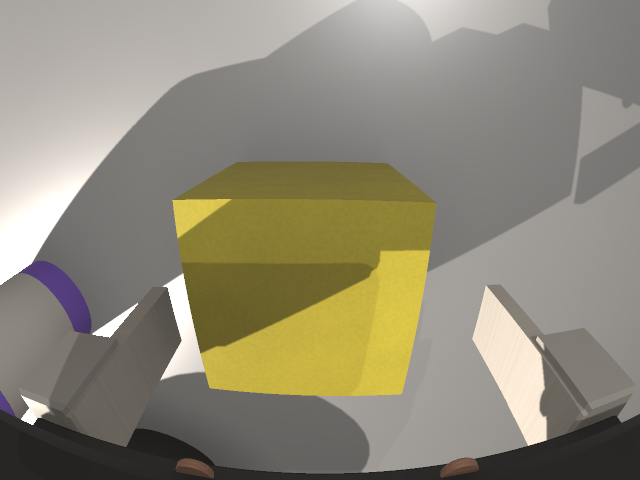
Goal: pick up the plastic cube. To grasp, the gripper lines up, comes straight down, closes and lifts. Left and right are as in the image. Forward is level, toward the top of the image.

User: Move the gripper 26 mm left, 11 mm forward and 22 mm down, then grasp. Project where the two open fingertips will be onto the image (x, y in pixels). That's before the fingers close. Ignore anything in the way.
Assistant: [129, 247] and [381, 246]

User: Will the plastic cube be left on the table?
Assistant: Yes

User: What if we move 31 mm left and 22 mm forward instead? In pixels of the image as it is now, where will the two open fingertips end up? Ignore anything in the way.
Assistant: [76, 242] and [379, 239]

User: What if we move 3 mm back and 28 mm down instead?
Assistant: [207, 279] and [447, 277]

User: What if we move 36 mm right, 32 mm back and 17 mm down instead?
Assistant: [306, 363] and [519, 348]

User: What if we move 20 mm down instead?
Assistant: [198, 281] and [455, 279]

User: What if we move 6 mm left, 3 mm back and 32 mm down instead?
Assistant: [193, 272] and [427, 271]

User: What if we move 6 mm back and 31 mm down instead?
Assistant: [209, 280] and [443, 279]

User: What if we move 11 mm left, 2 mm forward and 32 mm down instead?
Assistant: [182, 261] and [418, 260]
